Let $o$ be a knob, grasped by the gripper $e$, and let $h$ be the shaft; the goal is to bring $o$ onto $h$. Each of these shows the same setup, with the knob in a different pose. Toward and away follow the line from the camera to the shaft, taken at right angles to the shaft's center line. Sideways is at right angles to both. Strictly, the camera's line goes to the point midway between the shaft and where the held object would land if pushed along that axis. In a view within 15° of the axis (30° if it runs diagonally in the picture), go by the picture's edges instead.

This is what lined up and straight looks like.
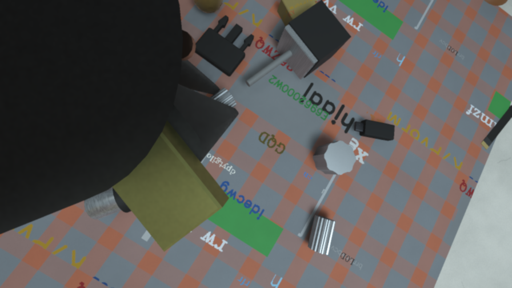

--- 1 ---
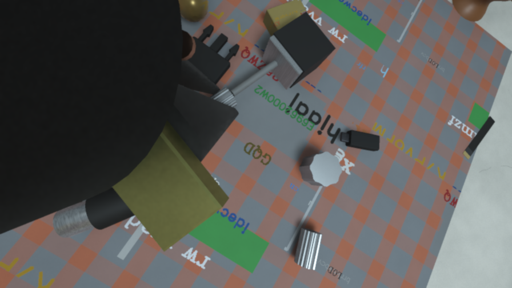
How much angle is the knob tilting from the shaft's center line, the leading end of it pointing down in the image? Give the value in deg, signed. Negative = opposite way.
1
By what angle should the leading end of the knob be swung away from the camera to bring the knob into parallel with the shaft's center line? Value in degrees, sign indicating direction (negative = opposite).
-1
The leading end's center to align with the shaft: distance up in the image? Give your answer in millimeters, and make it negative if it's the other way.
1
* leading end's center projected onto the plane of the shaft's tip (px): (232, 94)
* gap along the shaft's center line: 2 mm

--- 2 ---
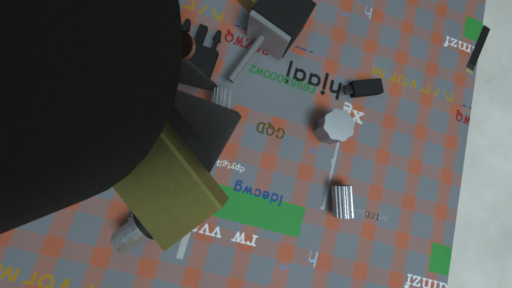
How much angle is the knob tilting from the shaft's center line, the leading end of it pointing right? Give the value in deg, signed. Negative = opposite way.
-29
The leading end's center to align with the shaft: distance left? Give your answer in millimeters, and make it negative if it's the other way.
0
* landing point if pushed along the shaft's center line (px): (230, 80)
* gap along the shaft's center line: 10 mm

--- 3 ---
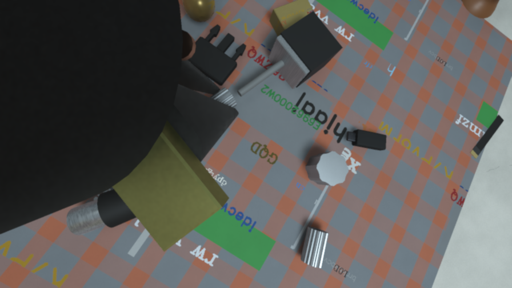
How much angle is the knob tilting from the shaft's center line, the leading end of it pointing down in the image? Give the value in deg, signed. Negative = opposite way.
0
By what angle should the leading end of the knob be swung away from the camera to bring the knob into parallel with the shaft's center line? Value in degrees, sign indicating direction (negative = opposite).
0
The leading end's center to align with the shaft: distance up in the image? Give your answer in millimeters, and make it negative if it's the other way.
-2
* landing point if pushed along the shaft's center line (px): (237, 91)
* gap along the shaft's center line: 7 mm

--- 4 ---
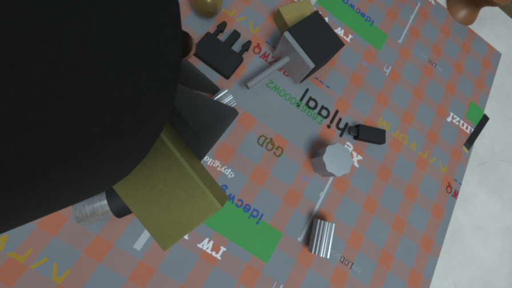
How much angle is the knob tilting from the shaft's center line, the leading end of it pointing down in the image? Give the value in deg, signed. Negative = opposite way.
-1
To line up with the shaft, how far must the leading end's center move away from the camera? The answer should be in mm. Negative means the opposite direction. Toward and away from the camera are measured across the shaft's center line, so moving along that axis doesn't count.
0
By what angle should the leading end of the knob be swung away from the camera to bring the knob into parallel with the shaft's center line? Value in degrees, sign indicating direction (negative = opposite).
5
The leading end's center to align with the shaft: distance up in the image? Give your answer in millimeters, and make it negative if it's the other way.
-1
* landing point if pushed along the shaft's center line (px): (246, 85)
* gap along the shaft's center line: 16 mm

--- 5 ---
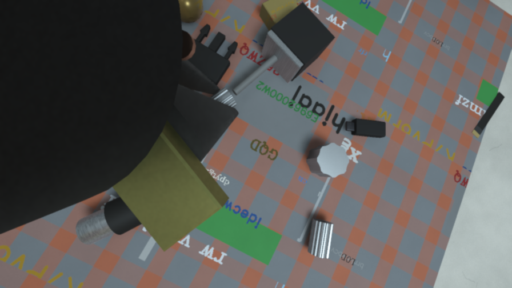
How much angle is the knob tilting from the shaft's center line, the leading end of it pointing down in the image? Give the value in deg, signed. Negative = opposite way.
4
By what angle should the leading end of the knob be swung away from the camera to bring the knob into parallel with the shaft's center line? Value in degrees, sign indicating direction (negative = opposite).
1
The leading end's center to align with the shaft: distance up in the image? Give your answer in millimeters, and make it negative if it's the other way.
0
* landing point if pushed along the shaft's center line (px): (234, 92)
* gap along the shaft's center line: 5 mm

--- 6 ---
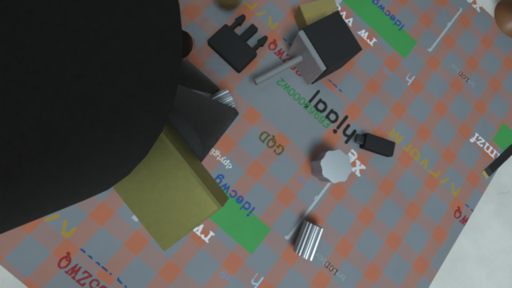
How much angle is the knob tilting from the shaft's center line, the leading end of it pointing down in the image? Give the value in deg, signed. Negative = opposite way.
2
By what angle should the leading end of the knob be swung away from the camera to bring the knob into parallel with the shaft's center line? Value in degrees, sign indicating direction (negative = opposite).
1
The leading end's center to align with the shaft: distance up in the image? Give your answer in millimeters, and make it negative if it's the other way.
1
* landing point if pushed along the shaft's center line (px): (257, 83)
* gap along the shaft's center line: 23 mm

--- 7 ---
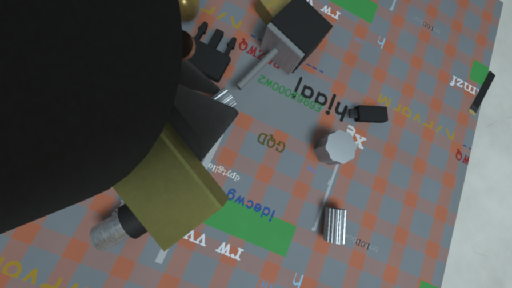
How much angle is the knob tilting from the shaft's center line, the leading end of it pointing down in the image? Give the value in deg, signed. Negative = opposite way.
9
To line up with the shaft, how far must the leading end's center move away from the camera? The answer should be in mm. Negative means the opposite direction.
-1
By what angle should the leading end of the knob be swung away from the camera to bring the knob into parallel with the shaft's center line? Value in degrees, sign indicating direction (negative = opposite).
4
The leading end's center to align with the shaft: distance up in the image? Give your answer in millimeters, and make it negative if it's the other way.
0
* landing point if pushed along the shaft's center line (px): (238, 88)
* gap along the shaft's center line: 9 mm
